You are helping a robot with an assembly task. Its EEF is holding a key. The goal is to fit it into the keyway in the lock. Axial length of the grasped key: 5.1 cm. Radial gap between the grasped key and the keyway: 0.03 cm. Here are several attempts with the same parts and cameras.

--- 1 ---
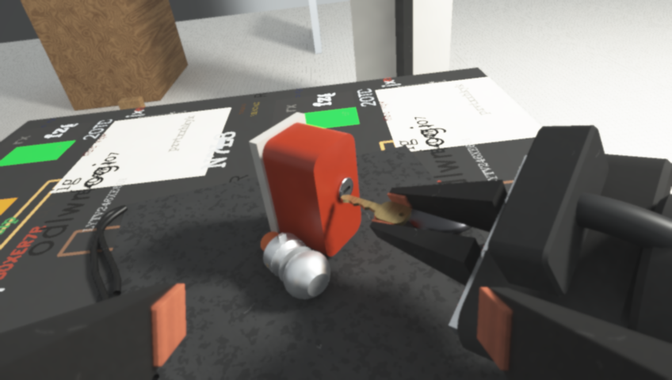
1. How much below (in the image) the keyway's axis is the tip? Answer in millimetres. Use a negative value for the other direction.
+6.7
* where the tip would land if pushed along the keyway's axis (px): (338, 196)
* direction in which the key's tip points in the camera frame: [-0.82, -0.25, 0.52]

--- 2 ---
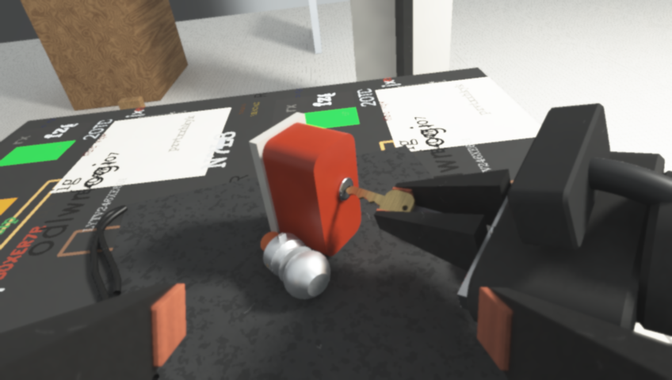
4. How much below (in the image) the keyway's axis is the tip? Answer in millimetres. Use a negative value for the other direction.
+0.3
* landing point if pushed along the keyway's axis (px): (345, 189)
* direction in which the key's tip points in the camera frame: [-0.80, -0.26, 0.54]

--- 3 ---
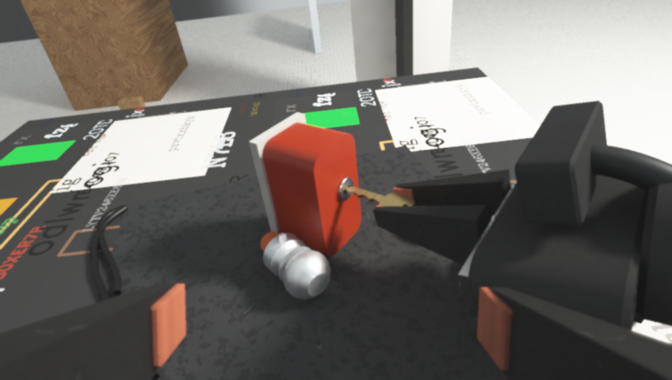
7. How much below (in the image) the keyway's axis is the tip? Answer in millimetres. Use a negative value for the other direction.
0.0
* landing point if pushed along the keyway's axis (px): (346, 189)
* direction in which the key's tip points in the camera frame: [-0.81, -0.26, 0.53]

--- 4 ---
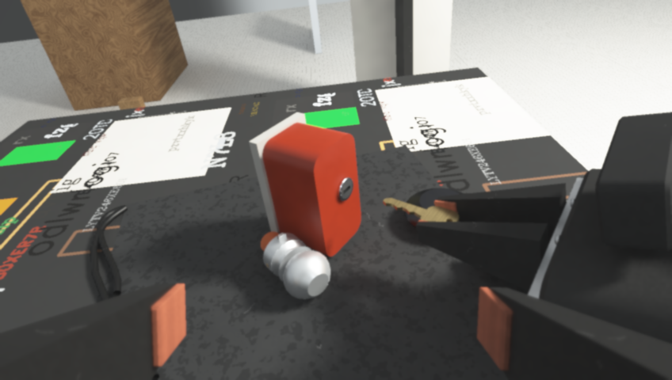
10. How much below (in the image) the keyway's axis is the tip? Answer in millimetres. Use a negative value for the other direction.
-0.2
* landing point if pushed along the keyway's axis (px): (346, 189)
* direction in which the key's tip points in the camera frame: [-0.81, -0.28, 0.52]

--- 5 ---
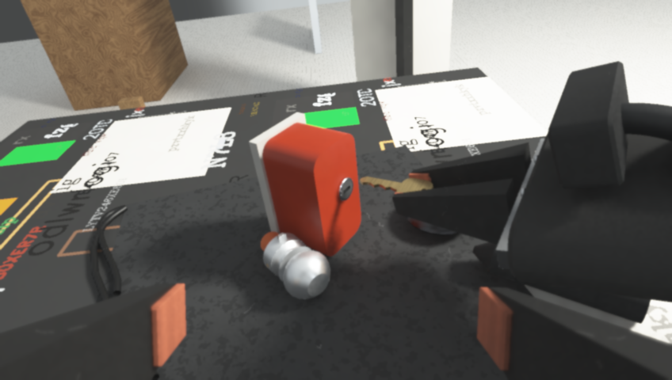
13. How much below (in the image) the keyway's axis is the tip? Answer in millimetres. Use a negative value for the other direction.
-9.1
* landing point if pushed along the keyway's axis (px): (348, 176)
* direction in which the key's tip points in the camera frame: [-0.84, -0.18, 0.51]

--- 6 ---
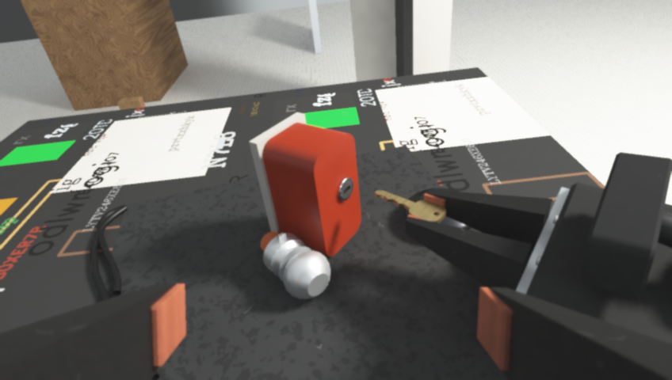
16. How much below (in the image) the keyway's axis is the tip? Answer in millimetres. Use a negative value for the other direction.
-4.0
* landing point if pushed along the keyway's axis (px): (351, 185)
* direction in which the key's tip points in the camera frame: [-0.78, -0.31, 0.54]

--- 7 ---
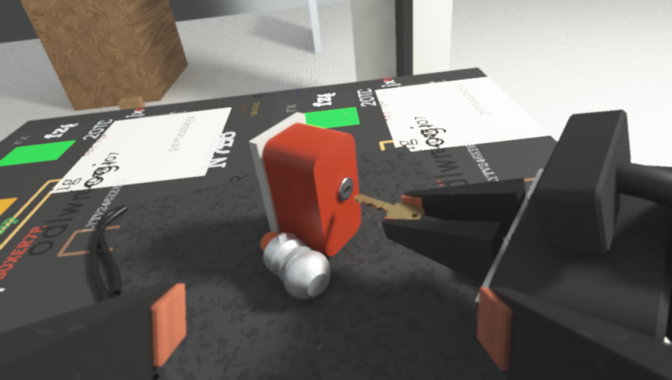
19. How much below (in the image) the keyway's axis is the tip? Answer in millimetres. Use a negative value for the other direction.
+3.6
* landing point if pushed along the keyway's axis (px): (342, 193)
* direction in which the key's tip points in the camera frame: [-0.78, -0.26, 0.57]

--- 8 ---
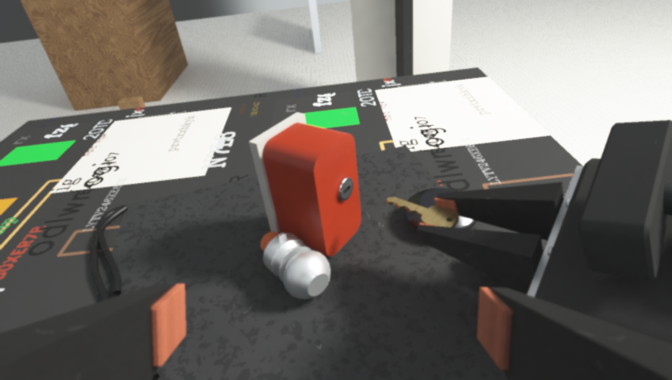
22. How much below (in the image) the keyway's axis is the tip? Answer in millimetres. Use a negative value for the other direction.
-1.7
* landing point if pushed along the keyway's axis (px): (353, 189)
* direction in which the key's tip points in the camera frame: [-0.77, -0.29, 0.57]
